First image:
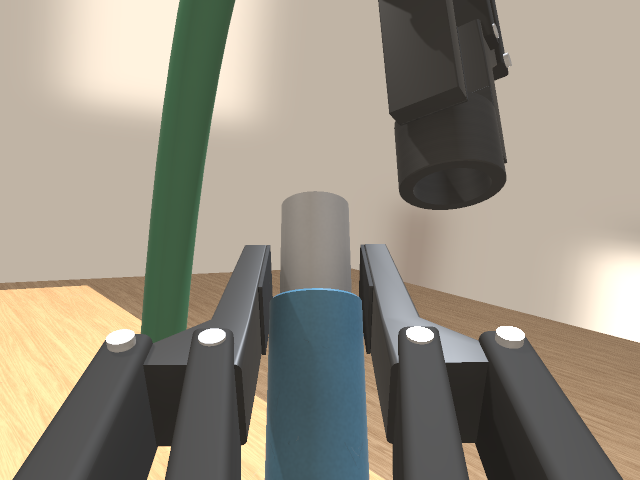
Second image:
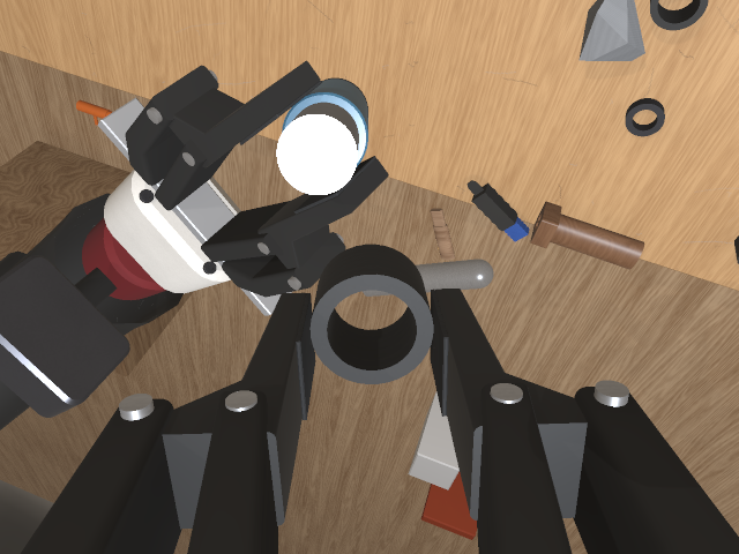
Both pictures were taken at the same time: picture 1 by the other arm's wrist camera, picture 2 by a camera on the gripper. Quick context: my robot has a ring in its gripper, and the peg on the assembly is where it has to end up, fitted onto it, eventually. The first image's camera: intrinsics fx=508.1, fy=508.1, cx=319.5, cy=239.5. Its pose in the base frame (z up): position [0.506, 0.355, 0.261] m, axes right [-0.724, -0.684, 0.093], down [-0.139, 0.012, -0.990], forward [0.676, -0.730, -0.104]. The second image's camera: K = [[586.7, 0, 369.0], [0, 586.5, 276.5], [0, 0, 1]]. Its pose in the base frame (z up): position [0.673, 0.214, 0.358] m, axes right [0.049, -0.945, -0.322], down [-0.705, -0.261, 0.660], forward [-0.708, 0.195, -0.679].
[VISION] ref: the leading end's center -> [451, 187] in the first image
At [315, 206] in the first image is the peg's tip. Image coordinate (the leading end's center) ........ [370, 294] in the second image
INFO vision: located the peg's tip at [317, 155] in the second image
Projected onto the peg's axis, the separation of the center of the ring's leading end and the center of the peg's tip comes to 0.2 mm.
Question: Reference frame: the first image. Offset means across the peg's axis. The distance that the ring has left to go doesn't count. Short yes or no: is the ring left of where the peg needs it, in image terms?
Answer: No
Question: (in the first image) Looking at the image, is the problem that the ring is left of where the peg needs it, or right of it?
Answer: It's right of it.
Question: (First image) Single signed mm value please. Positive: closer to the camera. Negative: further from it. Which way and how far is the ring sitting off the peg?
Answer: 4.9
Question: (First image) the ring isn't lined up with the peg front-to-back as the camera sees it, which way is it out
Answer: forward, toward the camera
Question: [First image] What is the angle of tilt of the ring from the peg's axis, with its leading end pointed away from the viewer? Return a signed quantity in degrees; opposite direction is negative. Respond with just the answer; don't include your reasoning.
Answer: 0
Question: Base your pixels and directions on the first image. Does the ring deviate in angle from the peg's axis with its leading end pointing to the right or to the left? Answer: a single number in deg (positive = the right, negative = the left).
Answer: 0
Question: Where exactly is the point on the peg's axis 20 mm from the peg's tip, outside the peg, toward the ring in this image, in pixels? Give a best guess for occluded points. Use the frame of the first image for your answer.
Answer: [314, 143]
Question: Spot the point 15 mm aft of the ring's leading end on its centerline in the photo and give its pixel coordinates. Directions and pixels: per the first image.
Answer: [445, 136]
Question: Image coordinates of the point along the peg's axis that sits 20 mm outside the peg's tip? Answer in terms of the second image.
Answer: [308, 174]
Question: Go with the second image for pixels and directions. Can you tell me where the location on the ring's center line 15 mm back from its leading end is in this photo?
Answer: [371, 322]
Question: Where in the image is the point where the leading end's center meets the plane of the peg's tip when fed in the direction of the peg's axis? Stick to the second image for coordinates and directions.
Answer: [370, 294]
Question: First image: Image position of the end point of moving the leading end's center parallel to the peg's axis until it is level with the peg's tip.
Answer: [451, 188]
